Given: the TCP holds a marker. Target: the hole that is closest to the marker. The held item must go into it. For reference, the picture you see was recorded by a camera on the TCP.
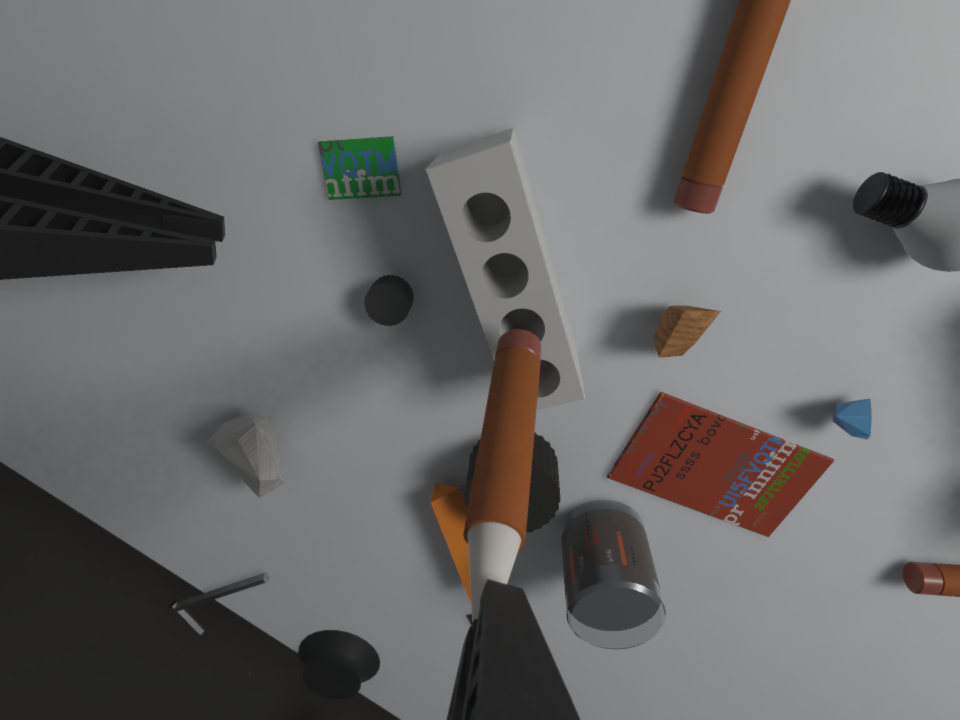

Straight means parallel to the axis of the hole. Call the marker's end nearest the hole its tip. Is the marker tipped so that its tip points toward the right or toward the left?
Its tip points toward the right.
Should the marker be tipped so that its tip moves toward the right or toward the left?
Its tip should move toward the left.
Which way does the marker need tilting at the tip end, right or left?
Left
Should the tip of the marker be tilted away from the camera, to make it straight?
Yes
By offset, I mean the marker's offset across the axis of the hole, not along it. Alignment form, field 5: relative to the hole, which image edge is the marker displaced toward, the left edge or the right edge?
Left edge
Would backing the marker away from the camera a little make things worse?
Yes
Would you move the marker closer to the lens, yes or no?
Yes
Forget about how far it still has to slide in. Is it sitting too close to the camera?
No
